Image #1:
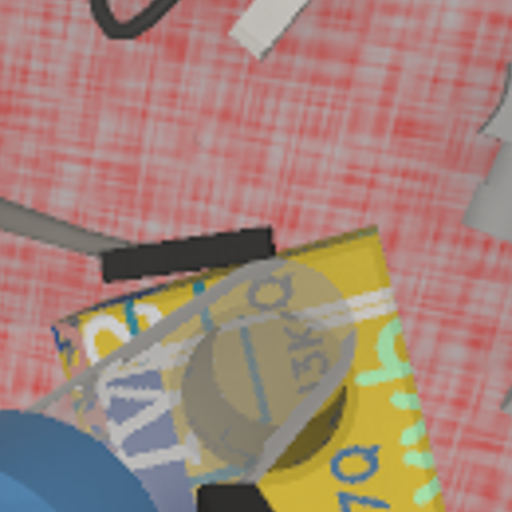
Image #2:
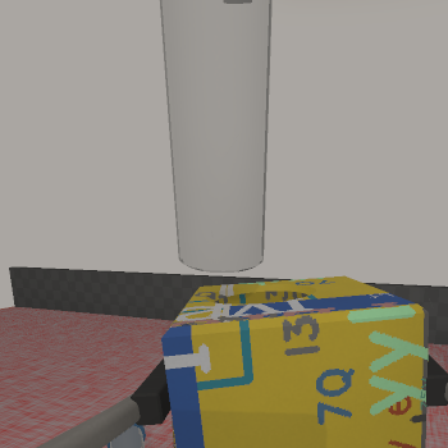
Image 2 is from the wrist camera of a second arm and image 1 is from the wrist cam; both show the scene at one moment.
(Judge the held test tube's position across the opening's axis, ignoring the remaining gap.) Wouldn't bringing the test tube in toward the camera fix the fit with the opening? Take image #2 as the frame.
Yes
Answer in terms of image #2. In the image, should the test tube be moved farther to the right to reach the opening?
Yes
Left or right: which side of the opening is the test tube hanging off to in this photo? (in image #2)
left
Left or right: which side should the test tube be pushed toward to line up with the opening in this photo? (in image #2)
right
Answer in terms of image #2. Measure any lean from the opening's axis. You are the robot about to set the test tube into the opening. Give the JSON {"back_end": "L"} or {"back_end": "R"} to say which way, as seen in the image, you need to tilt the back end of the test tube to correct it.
{"back_end": "L"}
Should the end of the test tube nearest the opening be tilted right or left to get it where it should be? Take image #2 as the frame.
right
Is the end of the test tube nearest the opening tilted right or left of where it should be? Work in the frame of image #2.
left
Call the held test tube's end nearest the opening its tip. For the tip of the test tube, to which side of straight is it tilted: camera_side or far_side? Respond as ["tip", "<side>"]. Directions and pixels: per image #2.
["tip", "far_side"]
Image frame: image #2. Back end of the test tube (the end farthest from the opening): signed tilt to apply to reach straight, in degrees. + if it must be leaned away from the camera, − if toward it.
14°
